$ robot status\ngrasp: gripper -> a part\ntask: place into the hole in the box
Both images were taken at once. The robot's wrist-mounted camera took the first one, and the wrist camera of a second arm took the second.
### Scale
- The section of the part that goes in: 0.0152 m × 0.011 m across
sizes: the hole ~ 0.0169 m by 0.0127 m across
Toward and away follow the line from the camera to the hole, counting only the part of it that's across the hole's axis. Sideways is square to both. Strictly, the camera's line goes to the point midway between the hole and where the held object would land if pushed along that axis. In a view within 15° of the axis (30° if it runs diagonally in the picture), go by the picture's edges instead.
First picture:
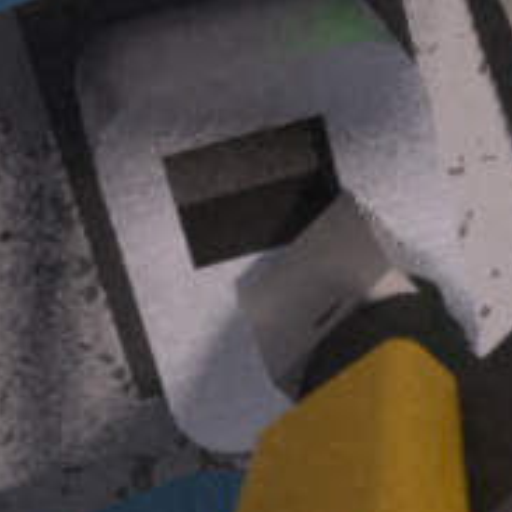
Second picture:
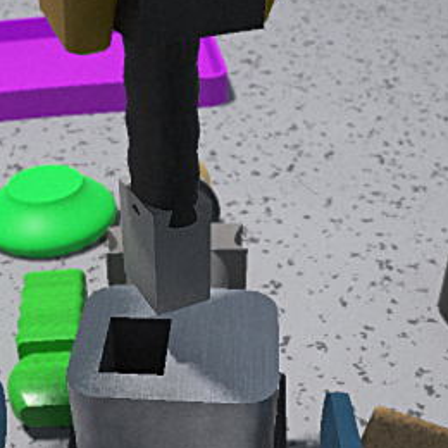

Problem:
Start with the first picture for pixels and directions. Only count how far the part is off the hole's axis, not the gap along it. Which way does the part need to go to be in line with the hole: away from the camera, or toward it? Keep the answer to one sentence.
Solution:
It needs to go toward the camera.

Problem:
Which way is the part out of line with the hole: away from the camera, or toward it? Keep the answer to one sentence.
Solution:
It is out of line away from the camera.

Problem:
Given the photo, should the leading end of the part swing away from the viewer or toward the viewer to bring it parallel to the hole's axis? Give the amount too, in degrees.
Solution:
0°

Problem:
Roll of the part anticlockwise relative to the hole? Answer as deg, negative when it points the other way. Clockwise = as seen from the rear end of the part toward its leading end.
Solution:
+31

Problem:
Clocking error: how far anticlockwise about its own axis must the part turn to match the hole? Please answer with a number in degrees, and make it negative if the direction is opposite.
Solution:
-31

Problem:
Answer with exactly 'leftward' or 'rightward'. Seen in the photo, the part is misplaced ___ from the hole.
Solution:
rightward

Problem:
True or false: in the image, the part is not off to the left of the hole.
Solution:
True

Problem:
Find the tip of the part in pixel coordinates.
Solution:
(330,275)

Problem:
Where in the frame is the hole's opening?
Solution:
(257,192)

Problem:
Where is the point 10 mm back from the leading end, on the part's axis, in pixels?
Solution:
(349,313)

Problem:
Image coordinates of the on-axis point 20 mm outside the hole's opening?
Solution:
(290,264)

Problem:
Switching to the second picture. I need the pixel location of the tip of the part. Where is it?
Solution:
(166,287)

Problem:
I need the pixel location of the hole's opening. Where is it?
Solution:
(136,344)

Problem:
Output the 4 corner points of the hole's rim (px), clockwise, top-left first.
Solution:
(110,316), (171,319), (163,375), (97,372)

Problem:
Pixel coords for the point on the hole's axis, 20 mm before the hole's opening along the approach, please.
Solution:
(130,261)

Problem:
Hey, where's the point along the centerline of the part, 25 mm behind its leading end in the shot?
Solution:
(163,172)

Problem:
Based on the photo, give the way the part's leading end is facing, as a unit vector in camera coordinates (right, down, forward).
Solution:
[0.00, 0.72, 0.69]

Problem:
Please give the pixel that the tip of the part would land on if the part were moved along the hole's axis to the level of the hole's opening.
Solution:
(167,332)

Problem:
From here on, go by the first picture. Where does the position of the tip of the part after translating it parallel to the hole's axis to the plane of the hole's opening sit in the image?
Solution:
(310,234)

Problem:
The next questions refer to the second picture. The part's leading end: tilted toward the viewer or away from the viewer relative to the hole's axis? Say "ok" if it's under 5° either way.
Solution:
ok
